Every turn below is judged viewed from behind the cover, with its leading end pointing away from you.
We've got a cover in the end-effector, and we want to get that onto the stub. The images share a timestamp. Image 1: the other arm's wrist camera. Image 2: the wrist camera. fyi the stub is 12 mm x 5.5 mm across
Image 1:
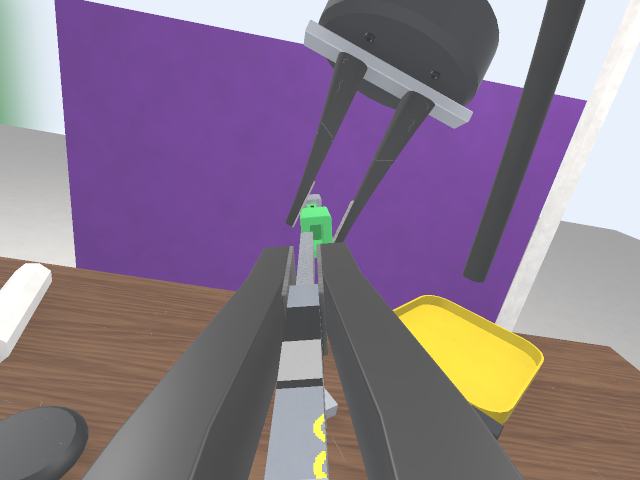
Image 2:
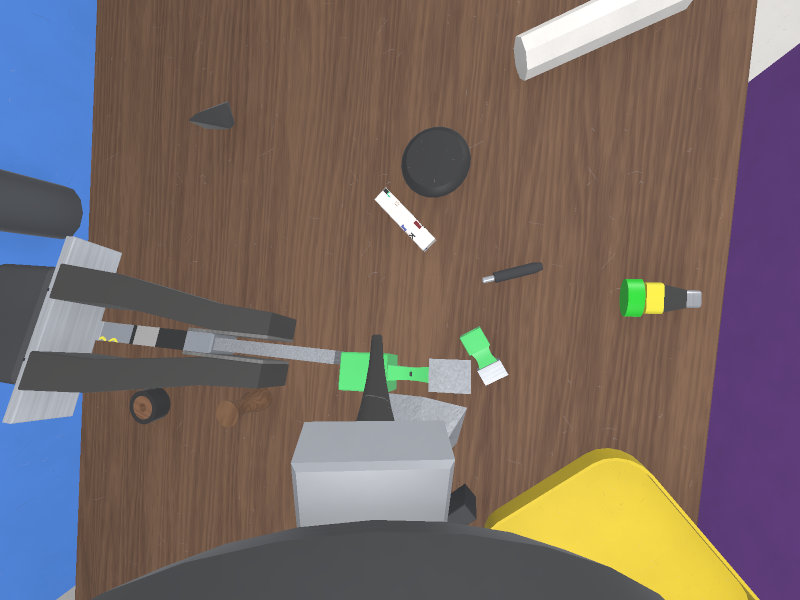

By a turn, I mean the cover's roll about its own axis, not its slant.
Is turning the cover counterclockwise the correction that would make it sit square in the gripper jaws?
yes
